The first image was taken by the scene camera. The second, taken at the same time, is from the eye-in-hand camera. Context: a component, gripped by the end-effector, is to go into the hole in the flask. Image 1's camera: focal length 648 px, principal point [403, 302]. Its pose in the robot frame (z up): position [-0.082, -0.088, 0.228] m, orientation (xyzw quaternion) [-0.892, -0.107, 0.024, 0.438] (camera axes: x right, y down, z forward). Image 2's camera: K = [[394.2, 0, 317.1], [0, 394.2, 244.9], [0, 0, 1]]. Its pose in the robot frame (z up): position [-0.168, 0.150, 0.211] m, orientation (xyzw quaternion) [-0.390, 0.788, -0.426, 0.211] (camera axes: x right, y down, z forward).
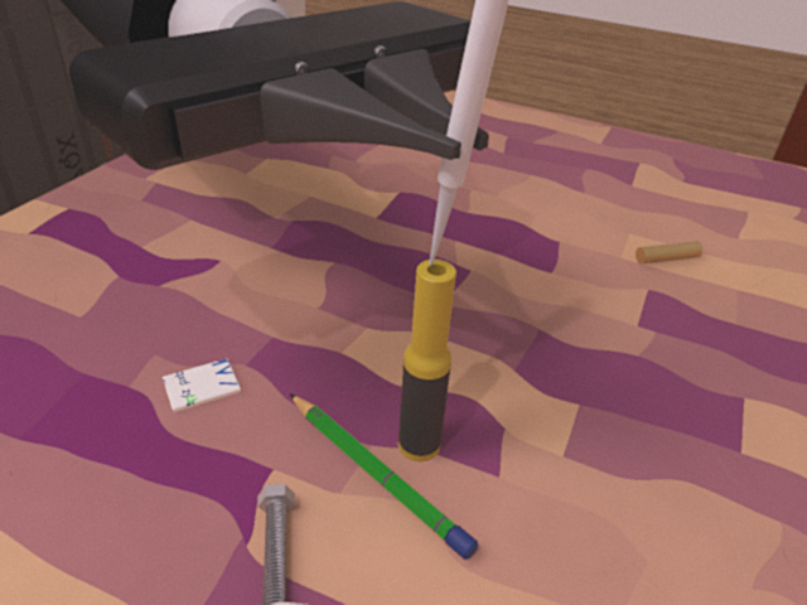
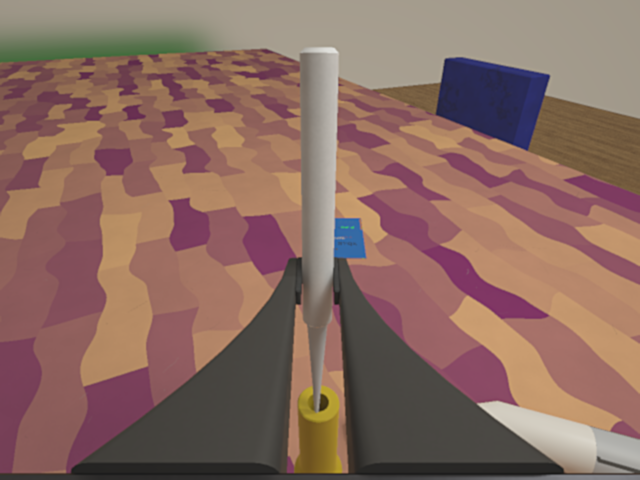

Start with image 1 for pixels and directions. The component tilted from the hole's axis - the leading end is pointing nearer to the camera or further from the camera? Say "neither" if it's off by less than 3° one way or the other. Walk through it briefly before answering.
If it were straight, the component would be seen about 56° from end-on
It's seen about 50° from end-on
Its top leans 56 - 50 = 6° nearer to the camera, so its leading end points further from the camera
Answer: Further
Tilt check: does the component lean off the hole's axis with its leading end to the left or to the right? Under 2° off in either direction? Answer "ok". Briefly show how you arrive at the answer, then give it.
Leading end at [431, 264]
50 mm back along its center line: [459, 142]
If it were straight, that would be at [443, 132]
The difference has a component of 16.7 px to the right
At about 3.25 px/mm, that's 16.7 / 3.25 = 5.1 mm
Its top leans asin(5.1 / 50) = 6° that way, so its leading end points to the left
Answer: Left
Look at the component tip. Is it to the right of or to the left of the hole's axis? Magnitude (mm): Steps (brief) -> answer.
Leading end at [431, 264], hole at [436, 270]
Gap along the axis ≈ 0.2 mm
Pushed straight in, it lands at [431, 264]
Its miss has a component of 5.9 px to the left
Scale that way ≈ 2.8 px/mm
Offset = 5.9 / 2.8 = 2.1 mm
Answer: Left, 2.1 mm
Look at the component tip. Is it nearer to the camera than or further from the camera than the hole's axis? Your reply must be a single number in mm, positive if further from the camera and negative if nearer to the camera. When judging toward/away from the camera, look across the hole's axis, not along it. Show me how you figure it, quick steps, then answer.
Image 1: leading end at [431, 264], hole at [436, 270]
Image 2: leading end at [316, 411], hole at [318, 402]
Let g be the gap along the axis, d the offset away from image 1's camera, and s the offset to the right in image 1
s ≈ -2.1 mm
In image 1 it looks 1.8 mm out along the axis: 0.82 g + 0.57 d = 1.8
In image 2 it looks -2.8 mm out along the axis: 0.57 g - 0.57 d + 0.58 s = -2.8
Solving: g = 0.2 mm, d = 2.9 mm
Answer: 2.9
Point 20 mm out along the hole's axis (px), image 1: [441, 221]
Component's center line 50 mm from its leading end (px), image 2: [317, 275]
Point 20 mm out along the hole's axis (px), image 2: [318, 361]
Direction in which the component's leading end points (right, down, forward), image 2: [-0.01, 0.91, 0.42]
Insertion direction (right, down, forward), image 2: [0.00, 0.84, 0.55]
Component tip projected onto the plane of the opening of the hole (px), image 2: [316, 411]
